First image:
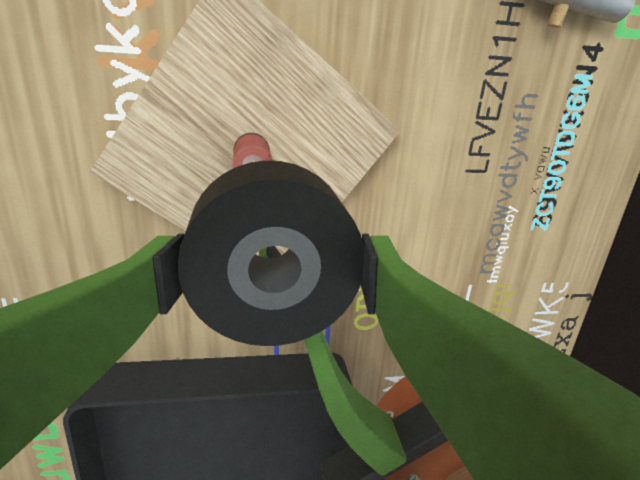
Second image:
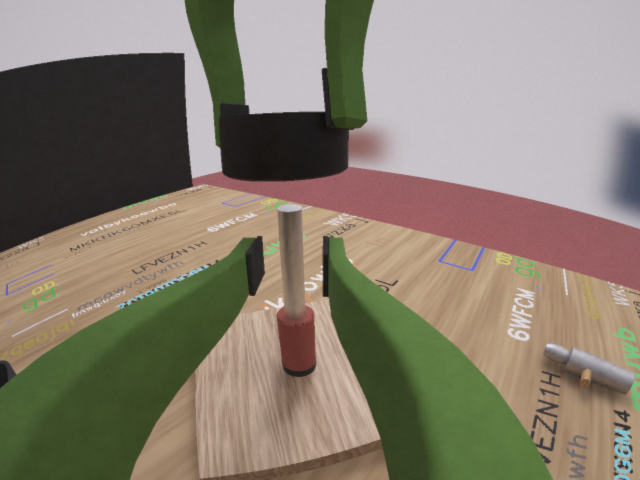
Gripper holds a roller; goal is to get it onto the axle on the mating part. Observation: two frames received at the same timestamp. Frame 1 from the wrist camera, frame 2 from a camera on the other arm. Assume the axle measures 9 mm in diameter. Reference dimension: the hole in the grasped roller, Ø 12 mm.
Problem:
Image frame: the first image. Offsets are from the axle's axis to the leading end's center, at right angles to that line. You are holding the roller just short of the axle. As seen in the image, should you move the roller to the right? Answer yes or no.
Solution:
No

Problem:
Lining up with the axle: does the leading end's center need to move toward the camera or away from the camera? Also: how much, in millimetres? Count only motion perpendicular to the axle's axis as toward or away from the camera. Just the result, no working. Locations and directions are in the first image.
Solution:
Toward, 5 mm

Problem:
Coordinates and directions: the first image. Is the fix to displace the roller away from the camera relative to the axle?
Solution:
No

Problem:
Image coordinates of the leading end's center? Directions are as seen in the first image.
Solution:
[270, 237]

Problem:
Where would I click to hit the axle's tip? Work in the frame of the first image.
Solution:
[256, 203]

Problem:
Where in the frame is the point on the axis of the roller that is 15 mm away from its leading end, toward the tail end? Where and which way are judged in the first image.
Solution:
[273, 262]

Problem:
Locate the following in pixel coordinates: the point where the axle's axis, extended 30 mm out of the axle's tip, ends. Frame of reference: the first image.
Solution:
[260, 244]

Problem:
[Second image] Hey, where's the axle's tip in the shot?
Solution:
[289, 207]

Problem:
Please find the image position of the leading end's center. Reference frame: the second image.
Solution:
[285, 168]

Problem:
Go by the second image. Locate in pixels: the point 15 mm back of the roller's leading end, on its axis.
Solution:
[283, 123]

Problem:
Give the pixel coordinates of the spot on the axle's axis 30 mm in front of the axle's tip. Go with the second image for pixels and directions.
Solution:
[286, 124]

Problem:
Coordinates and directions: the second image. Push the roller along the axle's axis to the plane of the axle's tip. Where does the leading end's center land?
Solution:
[287, 212]

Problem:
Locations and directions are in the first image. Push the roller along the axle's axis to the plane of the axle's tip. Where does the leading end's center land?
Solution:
[267, 217]

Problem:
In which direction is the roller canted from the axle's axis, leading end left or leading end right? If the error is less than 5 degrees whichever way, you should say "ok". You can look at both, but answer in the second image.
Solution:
ok
